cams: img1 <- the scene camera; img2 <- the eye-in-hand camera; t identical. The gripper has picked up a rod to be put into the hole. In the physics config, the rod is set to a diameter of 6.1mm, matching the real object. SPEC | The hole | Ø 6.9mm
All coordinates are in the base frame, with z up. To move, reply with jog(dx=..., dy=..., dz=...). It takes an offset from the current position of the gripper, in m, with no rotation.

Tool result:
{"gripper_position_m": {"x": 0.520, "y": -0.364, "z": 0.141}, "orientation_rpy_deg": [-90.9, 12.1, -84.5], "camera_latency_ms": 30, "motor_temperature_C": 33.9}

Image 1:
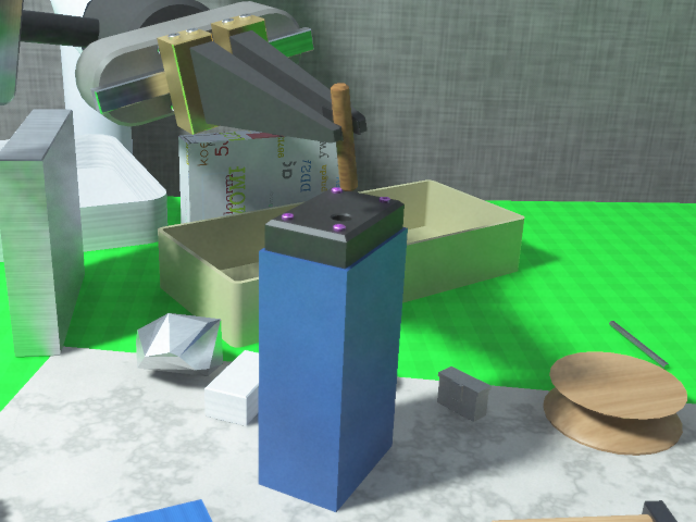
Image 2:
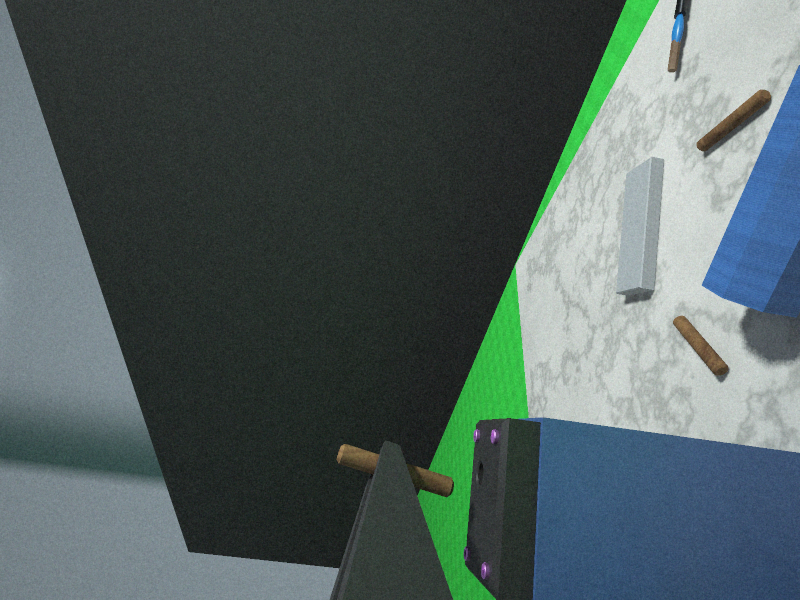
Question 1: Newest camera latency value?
30 ms

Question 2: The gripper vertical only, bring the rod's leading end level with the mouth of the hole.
jog(dx=0.000, dy=0.000, dz=-0.009)

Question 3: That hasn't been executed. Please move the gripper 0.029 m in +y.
jog(dx=0.000, dy=0.029, dz=0.000)
